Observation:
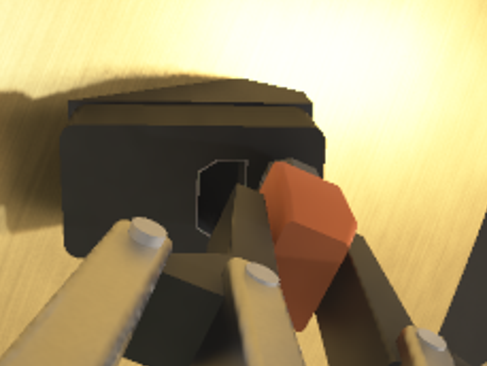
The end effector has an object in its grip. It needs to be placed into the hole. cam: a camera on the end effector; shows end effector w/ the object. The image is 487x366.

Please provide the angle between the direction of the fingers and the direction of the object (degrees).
0
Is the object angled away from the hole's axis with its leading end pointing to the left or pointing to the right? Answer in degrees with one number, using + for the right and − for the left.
4
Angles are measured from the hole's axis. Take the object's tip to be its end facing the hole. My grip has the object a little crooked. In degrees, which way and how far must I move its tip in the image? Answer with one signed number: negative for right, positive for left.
4°
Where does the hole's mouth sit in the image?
[221, 200]
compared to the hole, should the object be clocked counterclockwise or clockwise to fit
counterclockwise
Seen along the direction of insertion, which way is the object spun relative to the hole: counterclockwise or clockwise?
It's spun clockwise.
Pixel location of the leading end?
[277, 195]
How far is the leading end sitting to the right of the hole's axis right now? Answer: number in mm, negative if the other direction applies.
12.2
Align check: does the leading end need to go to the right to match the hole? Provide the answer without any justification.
no
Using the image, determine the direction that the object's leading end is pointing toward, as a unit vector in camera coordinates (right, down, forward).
[0.01, -0.28, 0.96]
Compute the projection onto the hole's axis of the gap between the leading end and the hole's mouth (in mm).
5.2
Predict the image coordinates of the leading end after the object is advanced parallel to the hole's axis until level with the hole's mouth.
[274, 188]
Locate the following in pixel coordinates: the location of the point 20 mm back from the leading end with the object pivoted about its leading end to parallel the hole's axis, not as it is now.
[292, 229]
